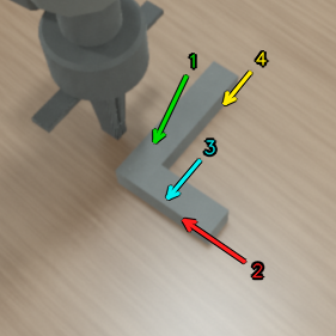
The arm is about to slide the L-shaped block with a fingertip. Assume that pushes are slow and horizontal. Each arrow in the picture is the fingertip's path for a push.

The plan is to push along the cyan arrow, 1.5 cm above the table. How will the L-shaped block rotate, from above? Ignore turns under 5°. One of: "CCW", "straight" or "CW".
CW
